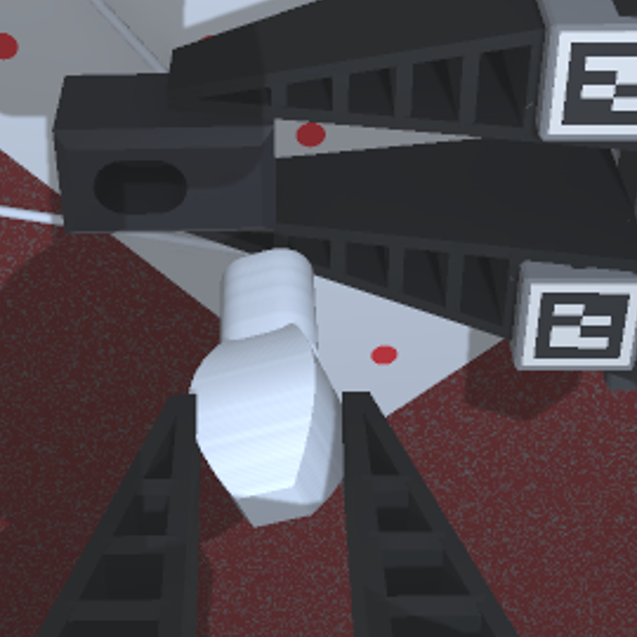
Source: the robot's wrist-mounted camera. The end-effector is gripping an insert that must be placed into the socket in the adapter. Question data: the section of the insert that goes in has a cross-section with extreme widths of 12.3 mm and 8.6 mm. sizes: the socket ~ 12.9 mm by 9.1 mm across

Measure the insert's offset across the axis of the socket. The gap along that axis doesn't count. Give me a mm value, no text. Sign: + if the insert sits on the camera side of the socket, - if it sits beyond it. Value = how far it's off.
-5.1
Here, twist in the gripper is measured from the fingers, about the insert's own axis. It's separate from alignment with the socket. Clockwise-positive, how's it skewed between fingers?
-19°
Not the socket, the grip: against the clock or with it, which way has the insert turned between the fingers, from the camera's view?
against
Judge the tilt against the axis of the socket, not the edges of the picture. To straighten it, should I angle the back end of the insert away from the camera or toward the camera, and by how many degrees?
Toward the camera, 7 degrees
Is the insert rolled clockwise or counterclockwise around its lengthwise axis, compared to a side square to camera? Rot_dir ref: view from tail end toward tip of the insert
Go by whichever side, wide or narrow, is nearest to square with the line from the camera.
counterclockwise
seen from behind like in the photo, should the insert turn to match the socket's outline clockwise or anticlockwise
clockwise
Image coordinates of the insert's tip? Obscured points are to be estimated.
[267, 273]
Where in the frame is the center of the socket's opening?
[140, 187]
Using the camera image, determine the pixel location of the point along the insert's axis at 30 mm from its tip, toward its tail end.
[272, 472]
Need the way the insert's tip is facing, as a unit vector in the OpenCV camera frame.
[0.00, -0.61, 0.79]
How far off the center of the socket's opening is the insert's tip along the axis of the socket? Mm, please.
10.7 mm
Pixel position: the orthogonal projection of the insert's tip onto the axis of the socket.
[134, 237]
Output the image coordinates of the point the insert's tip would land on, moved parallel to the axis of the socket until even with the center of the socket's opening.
[265, 222]
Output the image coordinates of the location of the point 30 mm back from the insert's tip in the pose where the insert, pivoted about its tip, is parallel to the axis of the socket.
[270, 450]
